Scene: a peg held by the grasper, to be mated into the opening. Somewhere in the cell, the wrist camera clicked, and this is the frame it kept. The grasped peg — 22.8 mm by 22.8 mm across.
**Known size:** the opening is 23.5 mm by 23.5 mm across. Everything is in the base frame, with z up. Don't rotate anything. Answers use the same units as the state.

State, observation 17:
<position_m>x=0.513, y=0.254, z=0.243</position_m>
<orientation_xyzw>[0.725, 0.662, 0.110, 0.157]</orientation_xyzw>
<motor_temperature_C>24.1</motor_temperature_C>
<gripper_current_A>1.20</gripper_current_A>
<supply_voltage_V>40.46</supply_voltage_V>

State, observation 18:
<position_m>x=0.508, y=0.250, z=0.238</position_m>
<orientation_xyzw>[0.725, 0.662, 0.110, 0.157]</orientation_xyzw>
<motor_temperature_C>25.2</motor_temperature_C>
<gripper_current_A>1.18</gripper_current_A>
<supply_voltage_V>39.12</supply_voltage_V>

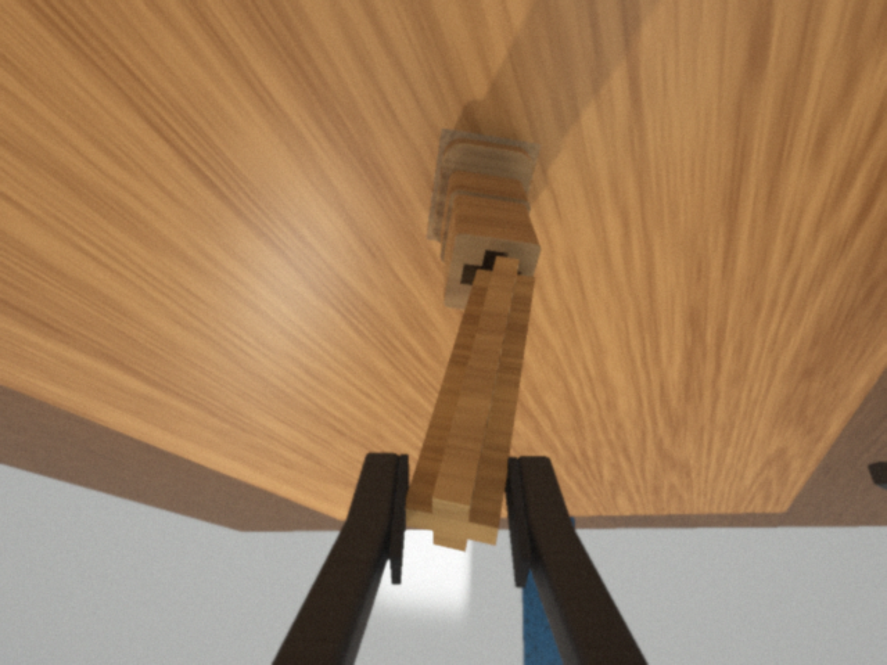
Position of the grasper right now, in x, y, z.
x=0.508, y=0.250, z=0.238
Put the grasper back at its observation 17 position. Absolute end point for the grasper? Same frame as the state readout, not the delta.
x=0.513, y=0.254, z=0.243
